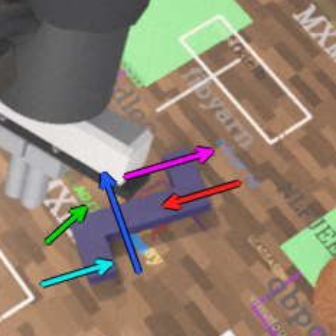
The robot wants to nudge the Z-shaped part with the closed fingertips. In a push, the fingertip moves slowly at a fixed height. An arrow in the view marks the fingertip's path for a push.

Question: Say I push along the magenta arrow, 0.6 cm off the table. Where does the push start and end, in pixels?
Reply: From (125, 176) to (210, 151)

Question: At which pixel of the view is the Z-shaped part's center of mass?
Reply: (140, 214)

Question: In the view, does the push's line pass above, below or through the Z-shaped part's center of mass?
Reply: Above it

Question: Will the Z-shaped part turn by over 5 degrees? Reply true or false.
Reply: true
